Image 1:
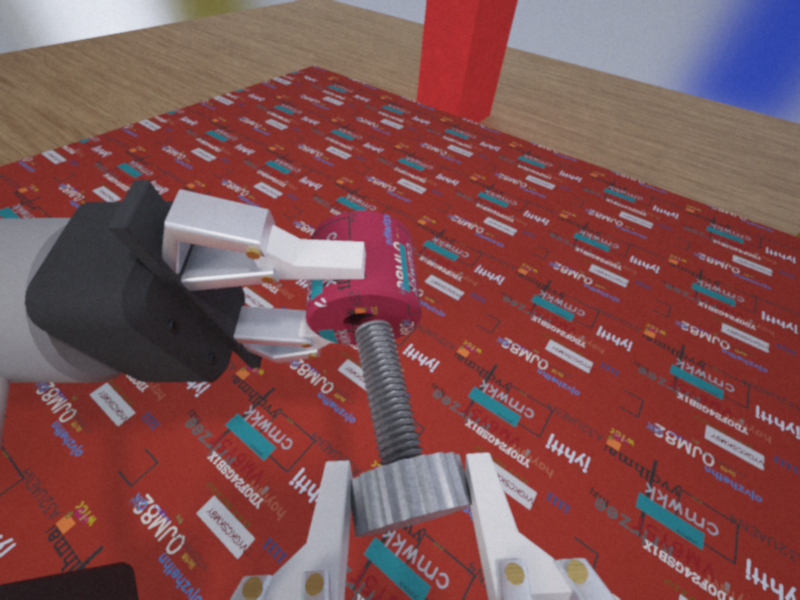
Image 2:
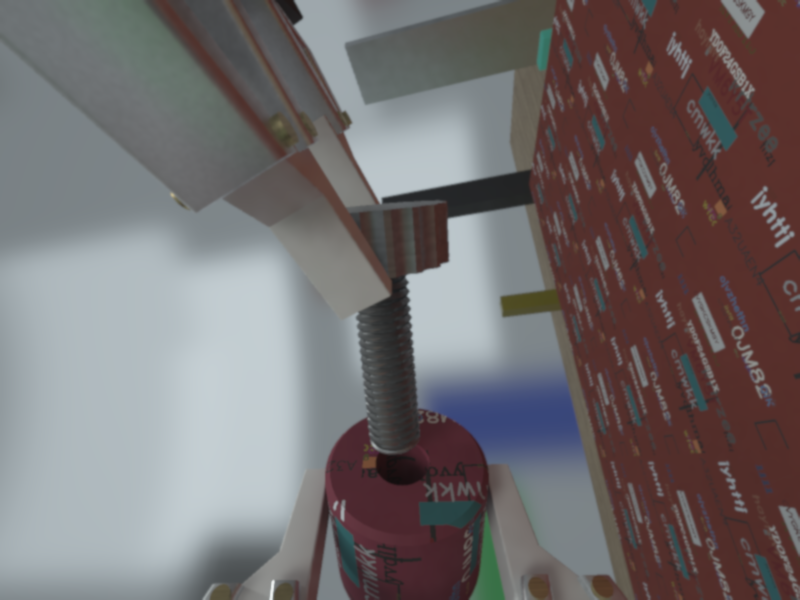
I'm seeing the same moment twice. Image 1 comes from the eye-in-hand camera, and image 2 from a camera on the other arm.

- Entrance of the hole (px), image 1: (362, 322)
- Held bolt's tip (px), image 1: (373, 329)
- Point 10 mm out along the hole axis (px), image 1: (363, 343)
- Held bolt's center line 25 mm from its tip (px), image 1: (385, 385)
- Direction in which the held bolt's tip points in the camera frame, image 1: [-0.23, -0.80, 0.56]
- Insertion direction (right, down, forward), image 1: [-0.08, -0.85, 0.52]
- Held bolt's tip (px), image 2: (395, 438)
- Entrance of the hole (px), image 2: (402, 461)
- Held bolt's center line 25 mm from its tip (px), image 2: (388, 366)
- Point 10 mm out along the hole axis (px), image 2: (401, 437)
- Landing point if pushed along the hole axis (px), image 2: (395, 450)
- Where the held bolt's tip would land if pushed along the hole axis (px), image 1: (372, 319)
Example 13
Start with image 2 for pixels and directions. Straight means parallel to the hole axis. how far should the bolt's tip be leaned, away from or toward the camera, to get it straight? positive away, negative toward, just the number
+9°
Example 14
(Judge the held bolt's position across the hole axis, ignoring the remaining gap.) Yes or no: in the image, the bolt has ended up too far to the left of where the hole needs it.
Yes
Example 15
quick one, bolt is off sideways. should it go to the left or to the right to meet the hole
to the right
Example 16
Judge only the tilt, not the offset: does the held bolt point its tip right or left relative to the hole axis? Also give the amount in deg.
2 deg right
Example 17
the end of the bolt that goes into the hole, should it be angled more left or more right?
left
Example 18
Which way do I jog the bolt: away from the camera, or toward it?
toward
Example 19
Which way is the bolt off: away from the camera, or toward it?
away
